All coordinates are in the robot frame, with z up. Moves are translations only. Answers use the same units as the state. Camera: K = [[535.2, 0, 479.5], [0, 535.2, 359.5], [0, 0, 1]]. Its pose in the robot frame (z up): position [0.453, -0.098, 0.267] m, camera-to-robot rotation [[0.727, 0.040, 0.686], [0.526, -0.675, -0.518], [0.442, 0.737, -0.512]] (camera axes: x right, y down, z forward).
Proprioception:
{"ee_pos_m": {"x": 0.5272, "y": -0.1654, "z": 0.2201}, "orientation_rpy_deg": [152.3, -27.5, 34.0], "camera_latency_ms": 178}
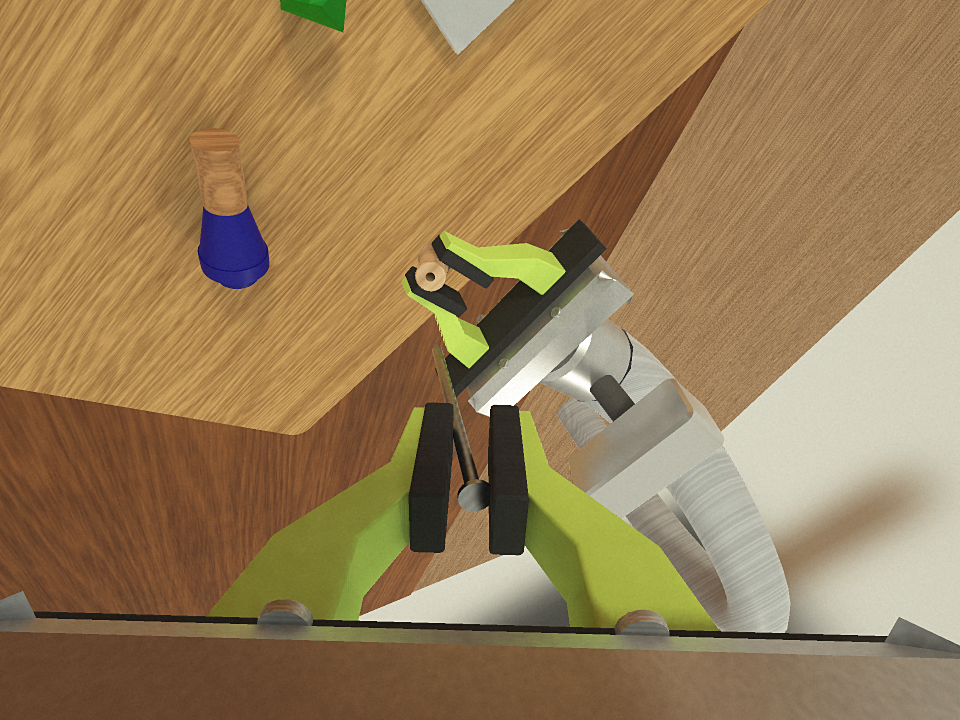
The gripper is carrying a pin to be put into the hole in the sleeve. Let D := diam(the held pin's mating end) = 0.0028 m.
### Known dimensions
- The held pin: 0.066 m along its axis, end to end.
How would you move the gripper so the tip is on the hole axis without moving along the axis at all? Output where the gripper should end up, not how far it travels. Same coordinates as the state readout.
{"x": 0.5218, "y": -0.1677, "z": 0.2164}
